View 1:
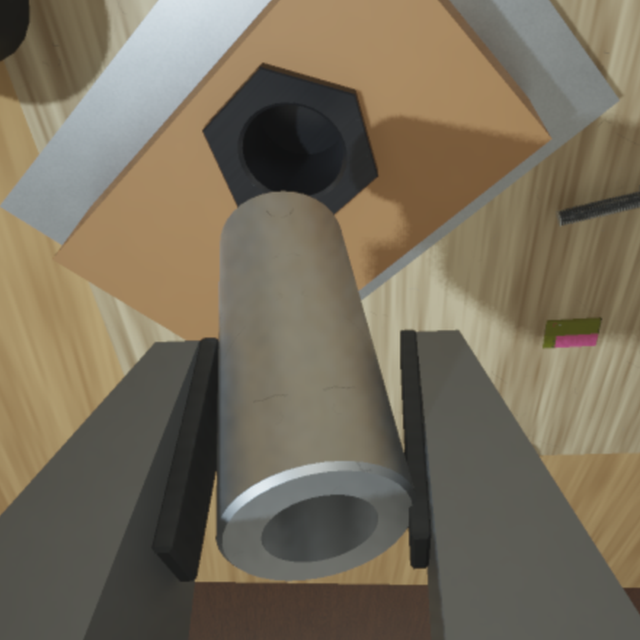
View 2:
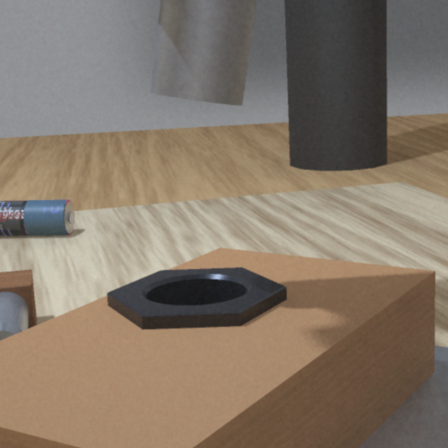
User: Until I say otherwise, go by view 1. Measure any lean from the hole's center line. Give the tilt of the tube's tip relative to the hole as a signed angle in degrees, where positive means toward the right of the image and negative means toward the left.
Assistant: -10°

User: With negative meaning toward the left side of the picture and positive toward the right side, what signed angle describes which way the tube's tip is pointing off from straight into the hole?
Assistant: -10°

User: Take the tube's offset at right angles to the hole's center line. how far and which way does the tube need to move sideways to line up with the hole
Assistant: 2.0 mm left

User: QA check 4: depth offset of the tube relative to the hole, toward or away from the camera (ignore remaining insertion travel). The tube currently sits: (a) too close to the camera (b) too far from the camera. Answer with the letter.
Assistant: a
